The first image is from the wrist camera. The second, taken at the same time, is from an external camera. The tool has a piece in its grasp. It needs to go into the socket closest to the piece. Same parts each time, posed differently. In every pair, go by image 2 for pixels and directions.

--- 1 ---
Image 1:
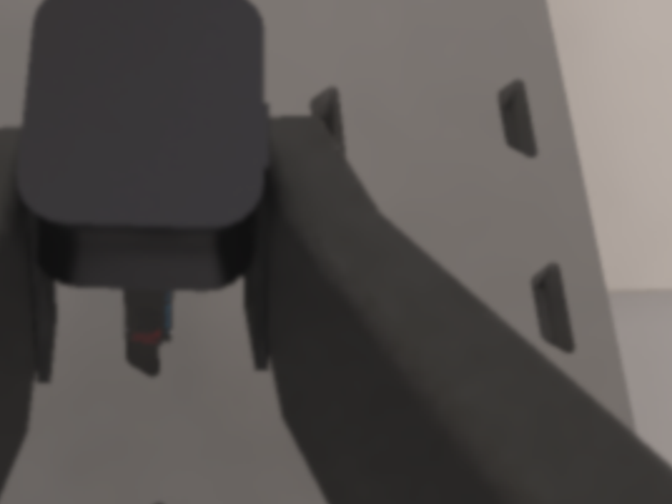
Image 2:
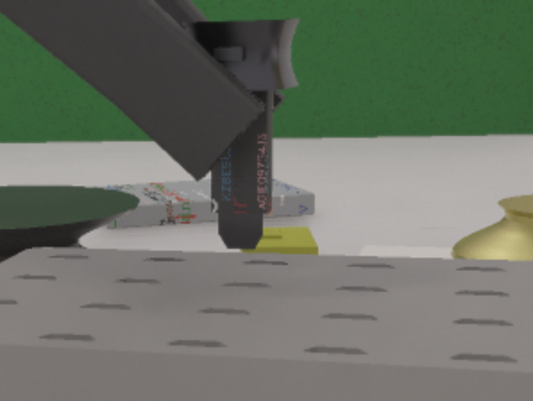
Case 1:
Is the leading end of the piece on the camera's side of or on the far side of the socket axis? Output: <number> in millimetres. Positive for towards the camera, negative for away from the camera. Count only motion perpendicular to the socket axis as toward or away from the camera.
1
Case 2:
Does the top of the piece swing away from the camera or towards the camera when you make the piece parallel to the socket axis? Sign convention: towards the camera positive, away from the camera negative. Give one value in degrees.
0
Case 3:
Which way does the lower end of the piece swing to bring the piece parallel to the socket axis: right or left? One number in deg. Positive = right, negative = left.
0

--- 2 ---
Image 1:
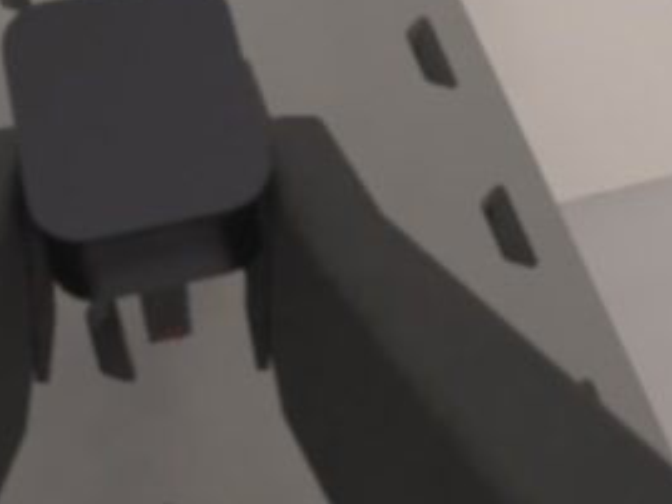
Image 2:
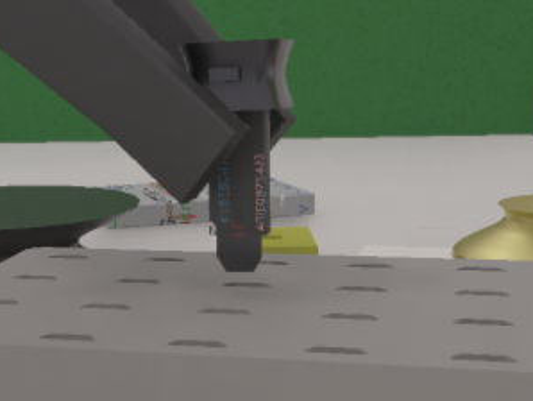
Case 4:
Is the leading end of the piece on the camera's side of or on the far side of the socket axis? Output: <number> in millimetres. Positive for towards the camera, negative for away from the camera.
7
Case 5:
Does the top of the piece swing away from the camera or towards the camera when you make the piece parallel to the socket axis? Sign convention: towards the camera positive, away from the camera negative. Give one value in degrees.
3
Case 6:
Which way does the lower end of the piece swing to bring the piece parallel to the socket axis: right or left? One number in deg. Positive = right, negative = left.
-1
